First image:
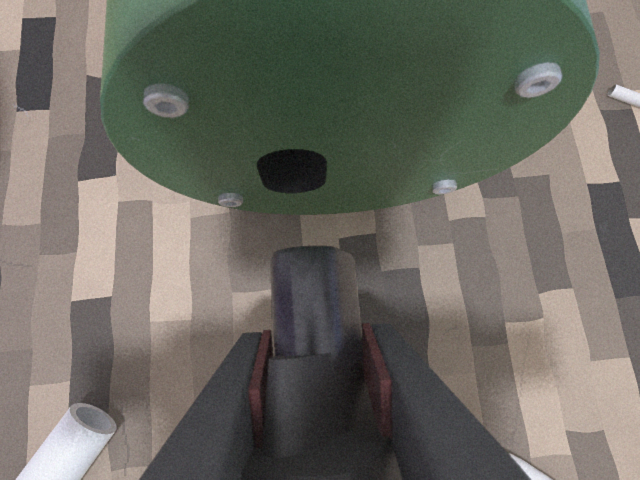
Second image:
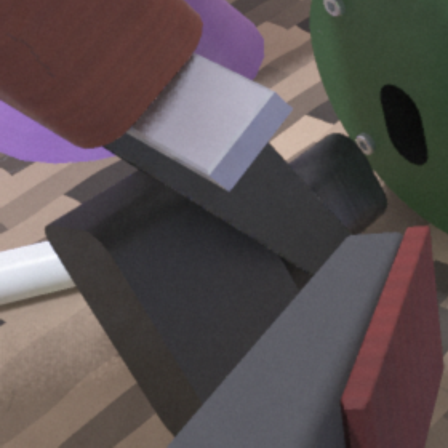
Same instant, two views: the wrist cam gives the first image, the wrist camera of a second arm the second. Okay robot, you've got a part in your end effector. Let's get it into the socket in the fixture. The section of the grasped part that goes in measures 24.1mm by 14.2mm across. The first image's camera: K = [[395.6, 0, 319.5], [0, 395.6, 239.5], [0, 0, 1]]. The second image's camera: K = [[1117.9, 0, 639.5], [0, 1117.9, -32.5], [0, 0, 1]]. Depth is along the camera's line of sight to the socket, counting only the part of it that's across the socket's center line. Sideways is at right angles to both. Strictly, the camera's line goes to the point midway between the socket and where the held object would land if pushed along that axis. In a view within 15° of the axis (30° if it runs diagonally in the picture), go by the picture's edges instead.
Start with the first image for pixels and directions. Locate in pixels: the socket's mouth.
(293, 174)
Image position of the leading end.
(313, 255)
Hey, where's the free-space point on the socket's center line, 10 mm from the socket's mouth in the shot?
(295, 217)
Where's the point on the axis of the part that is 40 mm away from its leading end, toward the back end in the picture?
(330, 461)
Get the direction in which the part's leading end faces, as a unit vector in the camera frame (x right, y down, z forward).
[-0.08, -0.97, 0.21]
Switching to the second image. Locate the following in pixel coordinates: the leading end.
(358, 172)
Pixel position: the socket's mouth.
(404, 125)
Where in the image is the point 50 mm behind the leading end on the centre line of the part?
(181, 311)
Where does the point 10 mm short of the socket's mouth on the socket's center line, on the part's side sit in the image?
(374, 147)
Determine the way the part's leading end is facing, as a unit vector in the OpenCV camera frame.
[0.57, -0.45, 0.69]
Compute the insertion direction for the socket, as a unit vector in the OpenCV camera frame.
[0.58, -0.43, 0.69]
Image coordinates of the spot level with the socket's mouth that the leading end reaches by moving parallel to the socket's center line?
(413, 131)
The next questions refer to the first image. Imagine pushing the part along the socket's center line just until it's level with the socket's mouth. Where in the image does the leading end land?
(308, 174)
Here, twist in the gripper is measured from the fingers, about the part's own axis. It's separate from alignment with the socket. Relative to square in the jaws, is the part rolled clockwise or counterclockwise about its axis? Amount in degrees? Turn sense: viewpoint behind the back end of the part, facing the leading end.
Counterclockwise, 21.9°
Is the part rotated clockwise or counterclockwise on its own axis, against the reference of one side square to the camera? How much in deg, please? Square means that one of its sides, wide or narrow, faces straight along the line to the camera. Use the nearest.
Counterclockwise, 21.5°
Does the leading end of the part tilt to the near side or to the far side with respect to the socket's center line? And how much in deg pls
Near side, 0.9°
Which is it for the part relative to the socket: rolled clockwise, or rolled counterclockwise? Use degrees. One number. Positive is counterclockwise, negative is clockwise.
21.9
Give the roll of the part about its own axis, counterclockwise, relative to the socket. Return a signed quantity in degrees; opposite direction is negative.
21.9
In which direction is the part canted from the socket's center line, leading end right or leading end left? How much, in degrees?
Left, 0.8°
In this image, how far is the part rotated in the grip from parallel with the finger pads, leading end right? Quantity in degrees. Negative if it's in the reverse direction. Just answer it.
-1.0
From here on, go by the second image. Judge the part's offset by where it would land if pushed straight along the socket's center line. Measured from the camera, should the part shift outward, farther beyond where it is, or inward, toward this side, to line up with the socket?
Outward
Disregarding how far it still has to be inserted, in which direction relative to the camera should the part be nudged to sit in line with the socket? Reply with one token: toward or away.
away
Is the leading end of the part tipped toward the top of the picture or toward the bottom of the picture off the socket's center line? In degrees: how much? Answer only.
Up, 1.2°
